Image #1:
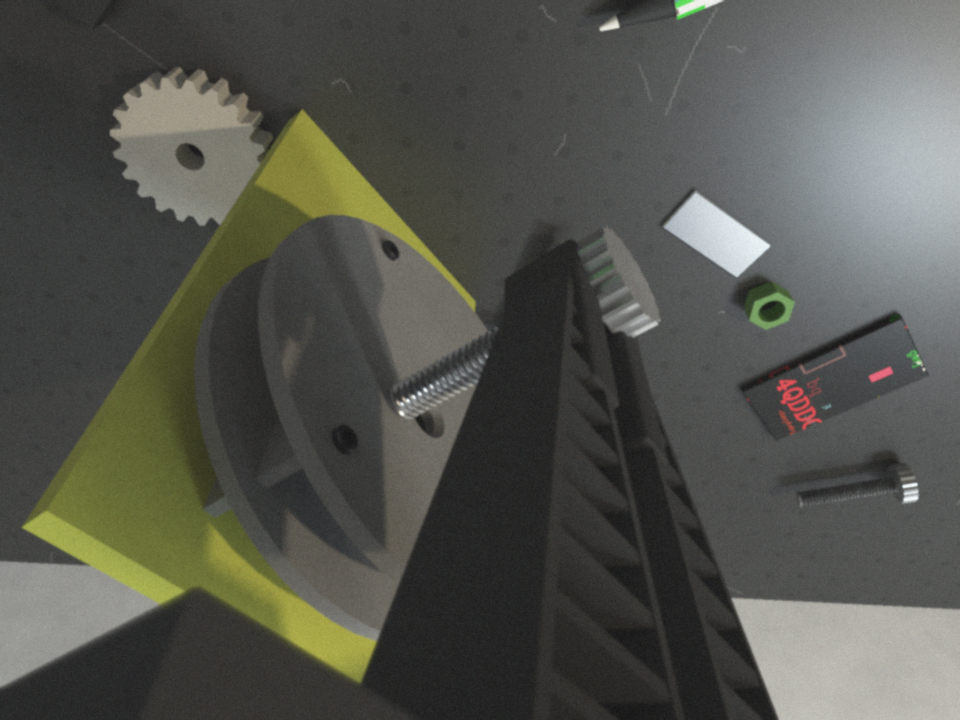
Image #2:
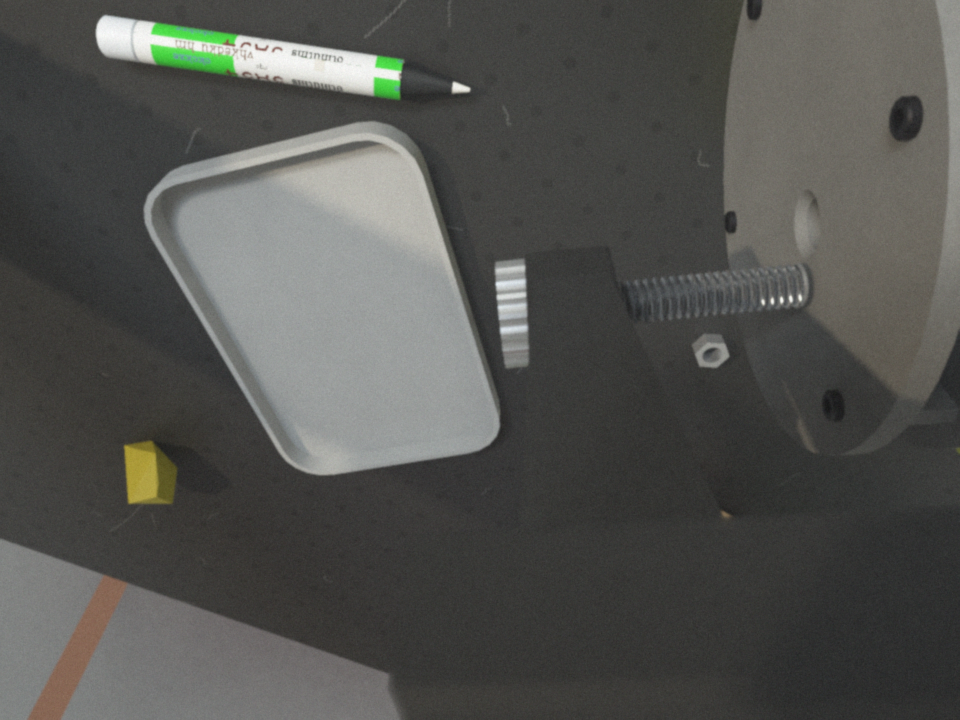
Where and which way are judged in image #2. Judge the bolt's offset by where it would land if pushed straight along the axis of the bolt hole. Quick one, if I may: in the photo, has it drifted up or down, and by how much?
Down, 10.3 mm
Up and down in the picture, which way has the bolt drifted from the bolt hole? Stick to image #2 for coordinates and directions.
Down
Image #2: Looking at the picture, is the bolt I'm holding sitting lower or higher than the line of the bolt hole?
lower
